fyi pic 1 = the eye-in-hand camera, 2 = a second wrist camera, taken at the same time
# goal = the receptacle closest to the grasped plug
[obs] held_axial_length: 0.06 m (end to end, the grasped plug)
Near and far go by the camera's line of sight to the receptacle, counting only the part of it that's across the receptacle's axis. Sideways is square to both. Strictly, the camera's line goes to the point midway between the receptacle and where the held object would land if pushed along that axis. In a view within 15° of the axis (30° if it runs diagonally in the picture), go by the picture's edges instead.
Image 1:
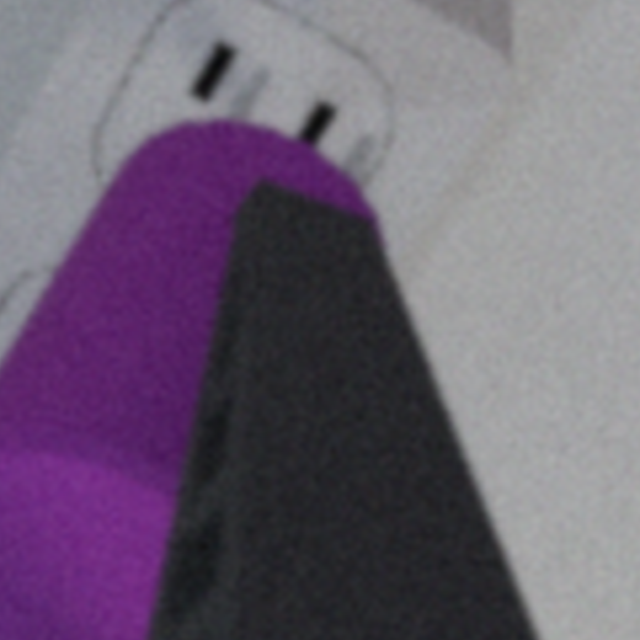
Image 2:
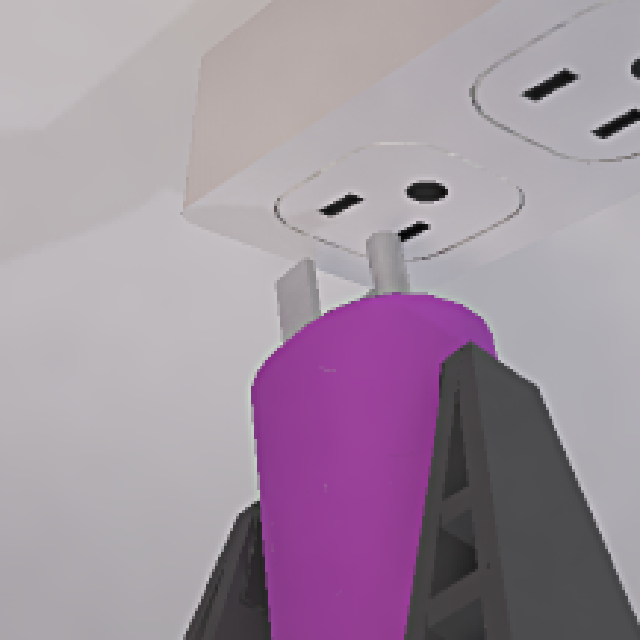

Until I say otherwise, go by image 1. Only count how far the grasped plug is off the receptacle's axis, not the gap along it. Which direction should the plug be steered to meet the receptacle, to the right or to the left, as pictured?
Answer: It should be steered to the left.
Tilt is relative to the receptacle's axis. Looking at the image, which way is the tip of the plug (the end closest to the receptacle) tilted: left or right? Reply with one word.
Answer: right
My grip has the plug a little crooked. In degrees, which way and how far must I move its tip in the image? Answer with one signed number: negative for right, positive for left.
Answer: 2°
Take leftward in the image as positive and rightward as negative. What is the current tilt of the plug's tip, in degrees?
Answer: -2°
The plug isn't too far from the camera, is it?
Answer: No, it isn't.
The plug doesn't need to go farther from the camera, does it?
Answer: Yes, it does.
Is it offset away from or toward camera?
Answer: Toward
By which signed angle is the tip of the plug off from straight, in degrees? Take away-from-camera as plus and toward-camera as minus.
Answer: -16°
